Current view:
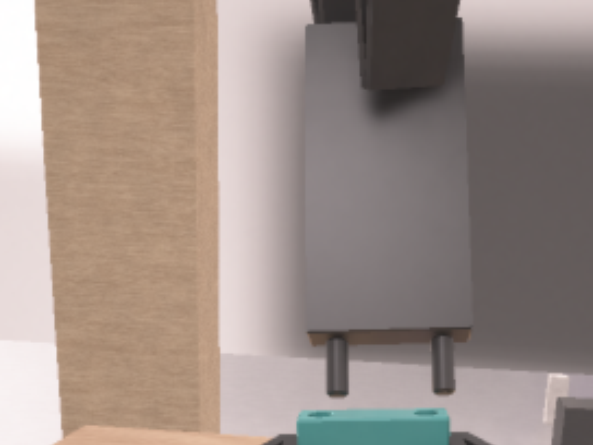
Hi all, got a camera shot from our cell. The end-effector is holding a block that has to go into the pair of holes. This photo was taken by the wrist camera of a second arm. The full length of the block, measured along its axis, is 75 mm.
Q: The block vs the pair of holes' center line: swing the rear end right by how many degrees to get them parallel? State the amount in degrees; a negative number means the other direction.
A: 0.2
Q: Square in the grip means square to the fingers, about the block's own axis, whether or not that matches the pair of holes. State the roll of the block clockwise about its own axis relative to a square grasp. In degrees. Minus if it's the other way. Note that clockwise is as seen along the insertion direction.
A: 28.7
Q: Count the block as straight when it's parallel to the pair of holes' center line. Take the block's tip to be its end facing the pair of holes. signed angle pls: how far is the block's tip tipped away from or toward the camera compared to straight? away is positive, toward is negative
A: -25.2°
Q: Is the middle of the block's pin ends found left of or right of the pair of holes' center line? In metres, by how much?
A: right, 0.0034 m
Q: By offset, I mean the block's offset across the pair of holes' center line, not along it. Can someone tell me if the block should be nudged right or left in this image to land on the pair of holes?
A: It should be nudged left.
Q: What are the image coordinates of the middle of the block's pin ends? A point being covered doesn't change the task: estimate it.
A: (390, 395)
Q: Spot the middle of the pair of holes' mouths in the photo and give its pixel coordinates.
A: (372, 413)
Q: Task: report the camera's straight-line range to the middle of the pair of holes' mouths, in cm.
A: 15.3 cm
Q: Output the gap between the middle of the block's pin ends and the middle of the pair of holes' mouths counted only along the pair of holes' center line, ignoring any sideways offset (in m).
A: 0.0034 m
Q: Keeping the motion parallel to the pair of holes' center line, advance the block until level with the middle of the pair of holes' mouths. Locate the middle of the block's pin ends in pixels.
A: (390, 413)
